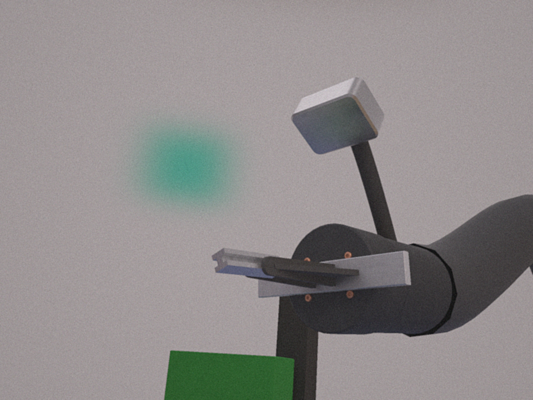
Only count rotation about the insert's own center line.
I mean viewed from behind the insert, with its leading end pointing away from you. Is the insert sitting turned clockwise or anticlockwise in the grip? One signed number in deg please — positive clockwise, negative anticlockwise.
19
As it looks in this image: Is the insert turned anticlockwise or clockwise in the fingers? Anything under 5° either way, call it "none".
Anticlockwise
